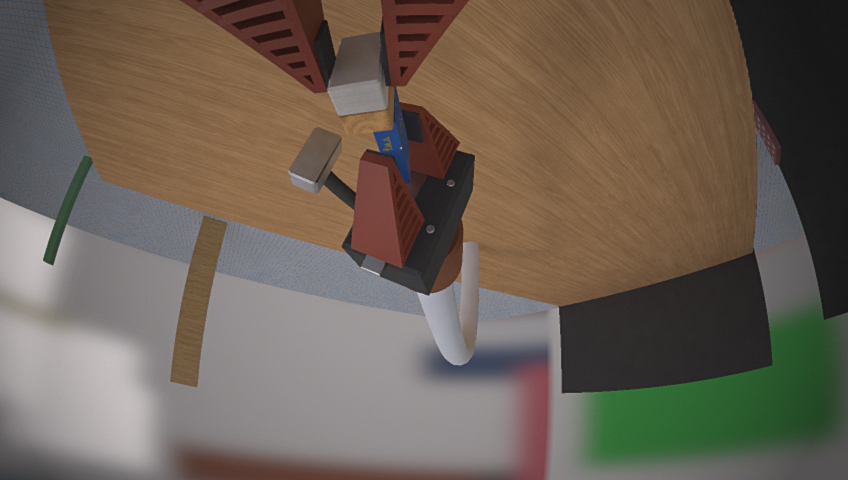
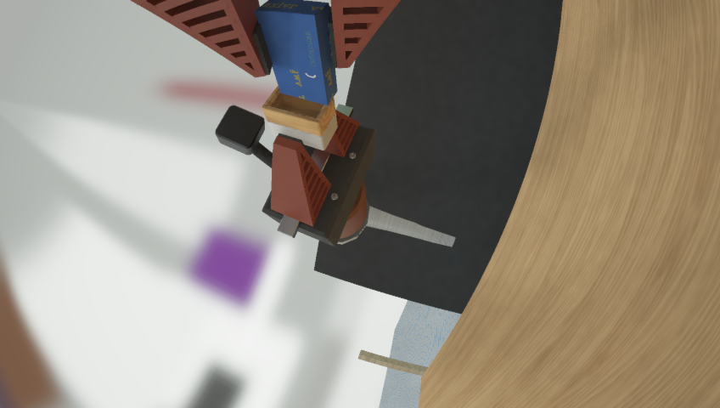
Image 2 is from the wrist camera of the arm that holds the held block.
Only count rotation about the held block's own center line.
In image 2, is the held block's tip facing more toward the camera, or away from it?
away
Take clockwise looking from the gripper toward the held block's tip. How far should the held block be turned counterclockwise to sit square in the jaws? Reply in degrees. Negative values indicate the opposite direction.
26.1
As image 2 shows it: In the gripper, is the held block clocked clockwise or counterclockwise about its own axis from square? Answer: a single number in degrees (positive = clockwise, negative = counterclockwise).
26.1
